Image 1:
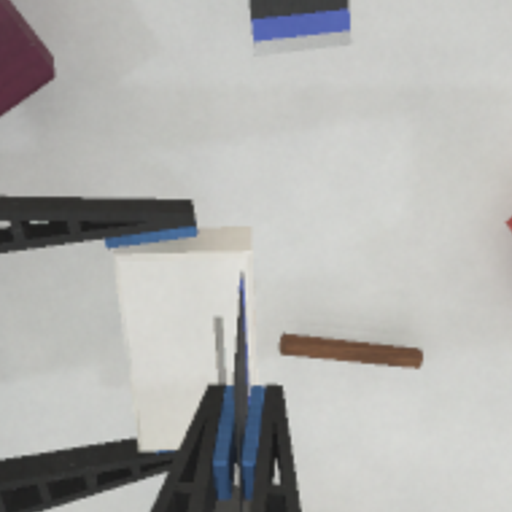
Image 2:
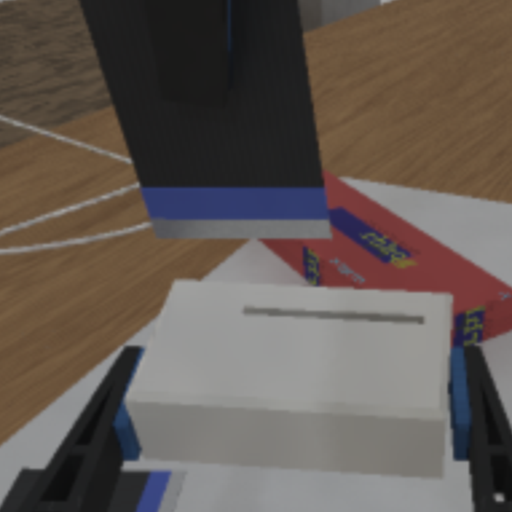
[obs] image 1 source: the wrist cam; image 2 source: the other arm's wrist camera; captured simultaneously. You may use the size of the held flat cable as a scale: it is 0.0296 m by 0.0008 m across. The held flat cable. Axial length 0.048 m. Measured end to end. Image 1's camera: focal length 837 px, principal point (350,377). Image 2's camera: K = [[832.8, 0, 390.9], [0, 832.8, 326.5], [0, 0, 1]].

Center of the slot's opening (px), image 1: (222,378)
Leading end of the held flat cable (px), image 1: (245,339)
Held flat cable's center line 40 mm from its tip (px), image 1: (240,442)
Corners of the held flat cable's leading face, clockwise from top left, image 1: (240,273), (244,273), (250,400), (246,400)
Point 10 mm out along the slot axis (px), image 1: (221,402)
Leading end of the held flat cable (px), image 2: (243,237)
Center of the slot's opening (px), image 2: (334,314)
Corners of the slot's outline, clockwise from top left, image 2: (245,305), (425,315), (424,322), (243,313)
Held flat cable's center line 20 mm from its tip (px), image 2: (218,131)
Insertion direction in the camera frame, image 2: [0.01, 0.72, 0.69]
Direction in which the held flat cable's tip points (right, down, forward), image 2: [0.06, 0.71, 0.70]
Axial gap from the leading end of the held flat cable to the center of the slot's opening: 10.7 mm
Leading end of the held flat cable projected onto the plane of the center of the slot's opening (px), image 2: (251,286)
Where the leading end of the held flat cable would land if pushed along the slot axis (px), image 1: (245,316)

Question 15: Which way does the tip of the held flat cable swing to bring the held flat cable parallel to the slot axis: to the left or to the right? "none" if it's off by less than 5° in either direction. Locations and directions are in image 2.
none

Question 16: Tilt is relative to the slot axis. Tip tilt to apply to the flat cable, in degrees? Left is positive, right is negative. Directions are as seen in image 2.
+3°

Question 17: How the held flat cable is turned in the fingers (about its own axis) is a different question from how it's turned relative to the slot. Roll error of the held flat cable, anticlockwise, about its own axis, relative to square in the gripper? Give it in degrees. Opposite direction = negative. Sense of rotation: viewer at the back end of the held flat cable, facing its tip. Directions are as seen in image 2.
+1

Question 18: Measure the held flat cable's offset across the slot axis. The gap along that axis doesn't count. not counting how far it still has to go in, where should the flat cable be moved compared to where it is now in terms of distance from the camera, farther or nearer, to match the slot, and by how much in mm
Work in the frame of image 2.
nearer, 9.6 mm

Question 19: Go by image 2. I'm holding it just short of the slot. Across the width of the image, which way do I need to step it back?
To the right.

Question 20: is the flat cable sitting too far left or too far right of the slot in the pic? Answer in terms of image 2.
too far left

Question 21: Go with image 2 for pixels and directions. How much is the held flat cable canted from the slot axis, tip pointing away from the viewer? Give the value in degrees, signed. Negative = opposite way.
0
